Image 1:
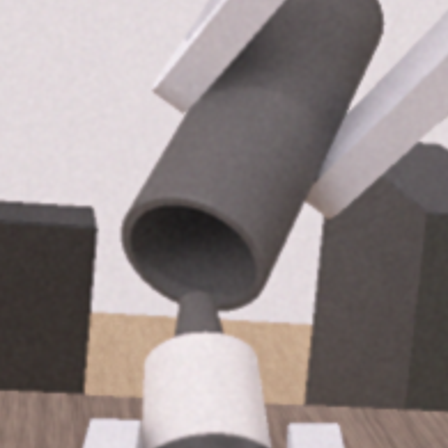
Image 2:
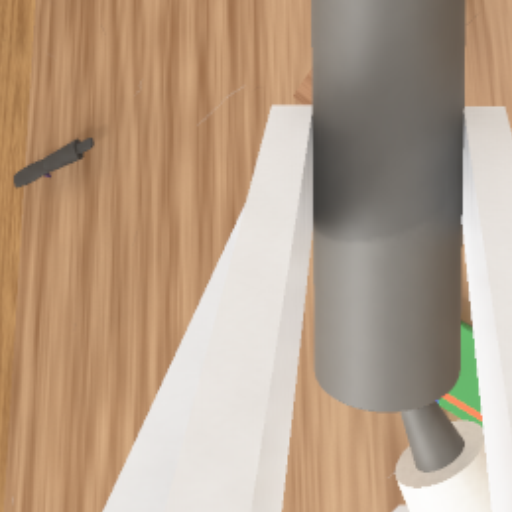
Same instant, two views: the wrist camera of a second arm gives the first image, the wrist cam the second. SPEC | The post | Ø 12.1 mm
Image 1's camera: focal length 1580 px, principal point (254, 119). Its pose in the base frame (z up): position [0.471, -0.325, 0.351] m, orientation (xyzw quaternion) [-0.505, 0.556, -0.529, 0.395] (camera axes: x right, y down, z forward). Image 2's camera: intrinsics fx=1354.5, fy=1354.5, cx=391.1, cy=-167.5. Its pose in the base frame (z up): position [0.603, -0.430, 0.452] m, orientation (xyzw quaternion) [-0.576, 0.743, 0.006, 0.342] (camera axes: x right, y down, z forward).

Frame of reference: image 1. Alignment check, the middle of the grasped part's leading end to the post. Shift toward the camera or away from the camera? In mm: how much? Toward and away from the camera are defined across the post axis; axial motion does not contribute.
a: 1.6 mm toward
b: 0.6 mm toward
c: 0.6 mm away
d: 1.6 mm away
d
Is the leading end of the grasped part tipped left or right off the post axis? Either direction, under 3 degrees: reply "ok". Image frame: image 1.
Left
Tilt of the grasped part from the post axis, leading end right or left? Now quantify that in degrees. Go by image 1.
23 degrees left
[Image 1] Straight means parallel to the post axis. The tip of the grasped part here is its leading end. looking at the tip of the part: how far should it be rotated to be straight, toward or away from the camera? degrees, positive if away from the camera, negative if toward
+10°
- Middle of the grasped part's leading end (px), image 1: (192, 256)
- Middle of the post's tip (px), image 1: (197, 302)
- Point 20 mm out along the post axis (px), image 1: (187, 151)
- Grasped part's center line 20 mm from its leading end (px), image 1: (255, 137)
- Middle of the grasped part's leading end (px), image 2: (387, 369)
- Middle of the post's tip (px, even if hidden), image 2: (412, 396)
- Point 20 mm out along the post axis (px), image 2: (337, 238)
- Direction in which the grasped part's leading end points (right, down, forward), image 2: [0.00, 0.98, 0.19]
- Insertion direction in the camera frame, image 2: [0.41, 0.91, 0.11]
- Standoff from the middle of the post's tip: 4.6 mm
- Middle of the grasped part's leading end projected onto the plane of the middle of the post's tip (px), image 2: (404, 405)
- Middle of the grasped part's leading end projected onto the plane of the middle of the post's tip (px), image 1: (194, 293)
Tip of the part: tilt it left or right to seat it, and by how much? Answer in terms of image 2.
Right by 23°
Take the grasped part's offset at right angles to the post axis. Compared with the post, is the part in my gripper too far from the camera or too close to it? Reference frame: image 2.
It's too close to the camera.
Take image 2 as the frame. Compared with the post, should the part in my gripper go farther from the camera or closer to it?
It should go farther from the camera.
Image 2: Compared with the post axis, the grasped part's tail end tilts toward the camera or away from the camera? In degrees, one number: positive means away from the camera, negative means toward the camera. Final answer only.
-10
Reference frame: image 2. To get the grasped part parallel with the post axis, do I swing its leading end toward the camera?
Yes
